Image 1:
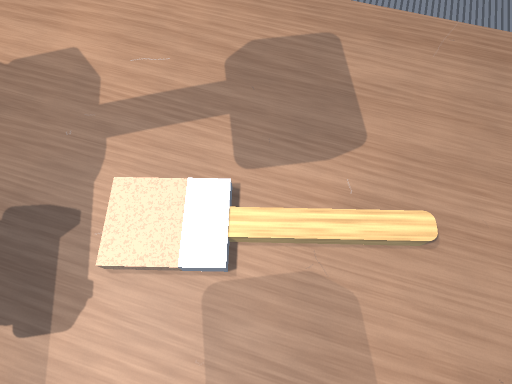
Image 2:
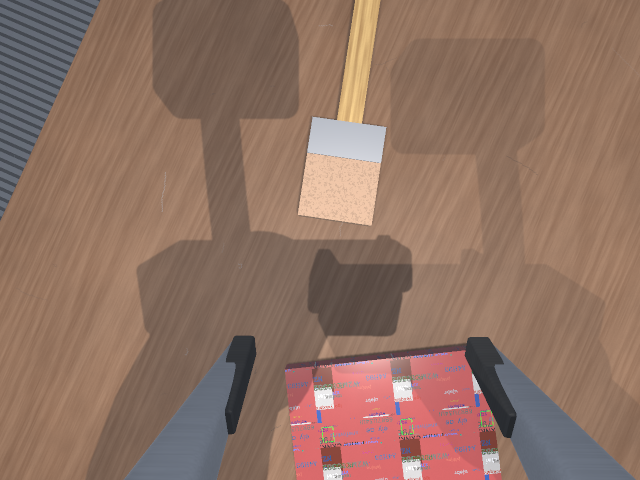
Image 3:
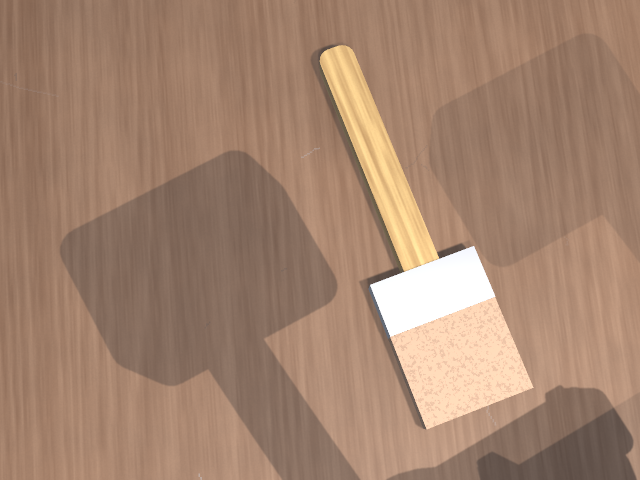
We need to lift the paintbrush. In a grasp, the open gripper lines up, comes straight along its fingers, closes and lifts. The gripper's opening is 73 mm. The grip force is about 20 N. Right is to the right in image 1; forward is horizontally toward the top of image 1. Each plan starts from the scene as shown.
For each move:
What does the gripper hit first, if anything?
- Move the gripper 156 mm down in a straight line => The table
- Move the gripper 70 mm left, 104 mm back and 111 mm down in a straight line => Nothing
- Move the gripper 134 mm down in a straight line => Nothing
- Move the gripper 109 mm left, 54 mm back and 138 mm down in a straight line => The notebook
